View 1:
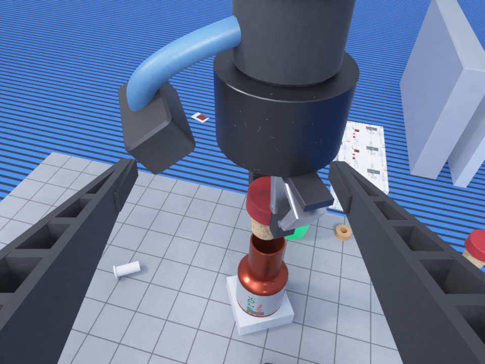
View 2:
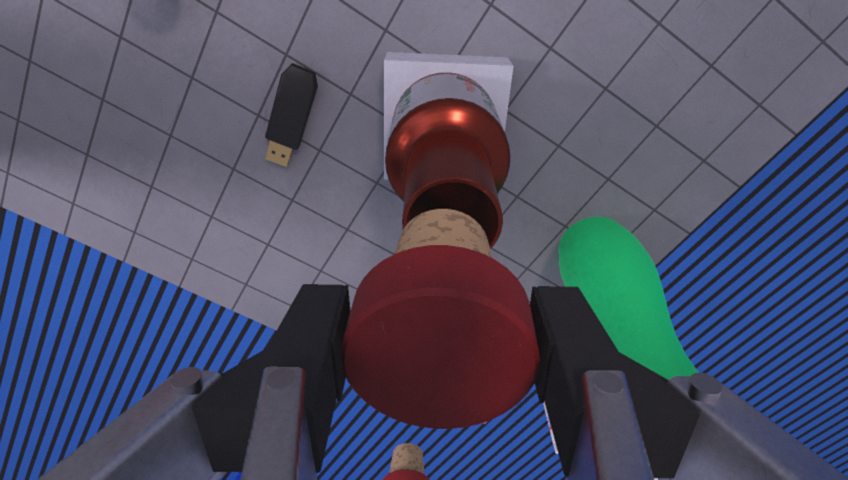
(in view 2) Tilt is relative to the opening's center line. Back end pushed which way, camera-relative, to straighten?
Toward the camera.
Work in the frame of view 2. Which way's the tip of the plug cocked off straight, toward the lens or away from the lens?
Toward
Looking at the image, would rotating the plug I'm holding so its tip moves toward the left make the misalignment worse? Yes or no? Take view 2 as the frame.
No
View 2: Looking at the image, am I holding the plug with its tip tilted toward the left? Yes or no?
No
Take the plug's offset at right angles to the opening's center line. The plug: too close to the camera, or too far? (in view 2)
Too close
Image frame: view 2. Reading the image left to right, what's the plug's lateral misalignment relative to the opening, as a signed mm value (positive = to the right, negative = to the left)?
-3 mm
